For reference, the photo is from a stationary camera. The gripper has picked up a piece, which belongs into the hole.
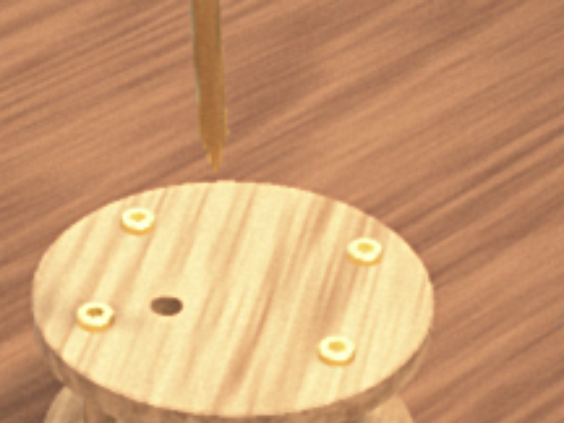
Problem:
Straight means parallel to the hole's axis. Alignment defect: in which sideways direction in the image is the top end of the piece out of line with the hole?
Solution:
Left

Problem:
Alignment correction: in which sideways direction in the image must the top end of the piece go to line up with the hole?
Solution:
Right

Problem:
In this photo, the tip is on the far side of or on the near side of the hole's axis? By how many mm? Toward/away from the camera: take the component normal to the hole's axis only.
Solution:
8 mm to the near side

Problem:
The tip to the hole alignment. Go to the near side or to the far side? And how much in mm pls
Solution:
8 mm to the far side

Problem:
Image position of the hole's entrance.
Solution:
(166, 305)

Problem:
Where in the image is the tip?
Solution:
(216, 172)

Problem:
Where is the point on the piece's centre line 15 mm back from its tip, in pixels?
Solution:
(208, 67)

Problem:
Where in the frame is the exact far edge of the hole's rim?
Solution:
(166, 296)

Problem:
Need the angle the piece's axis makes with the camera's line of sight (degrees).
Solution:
57

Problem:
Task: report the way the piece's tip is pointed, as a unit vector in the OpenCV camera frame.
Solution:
[0.04, 0.68, 0.73]

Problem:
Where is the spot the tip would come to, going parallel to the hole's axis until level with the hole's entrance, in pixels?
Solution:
(213, 341)

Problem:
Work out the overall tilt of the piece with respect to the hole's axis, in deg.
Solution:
5
